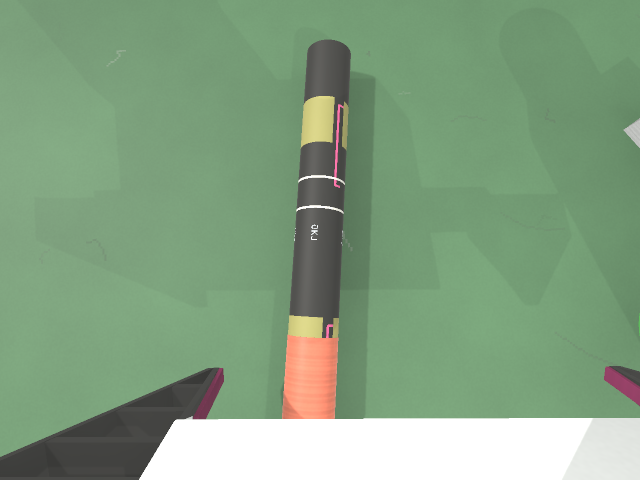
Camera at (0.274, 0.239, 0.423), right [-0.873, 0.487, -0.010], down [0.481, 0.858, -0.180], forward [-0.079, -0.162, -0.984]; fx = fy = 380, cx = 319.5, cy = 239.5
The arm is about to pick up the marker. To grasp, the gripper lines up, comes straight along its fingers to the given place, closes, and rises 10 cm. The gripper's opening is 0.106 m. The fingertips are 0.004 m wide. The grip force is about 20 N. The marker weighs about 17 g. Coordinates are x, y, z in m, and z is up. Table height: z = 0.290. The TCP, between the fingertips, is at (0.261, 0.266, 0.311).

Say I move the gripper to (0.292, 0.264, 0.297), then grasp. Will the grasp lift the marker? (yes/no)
yes
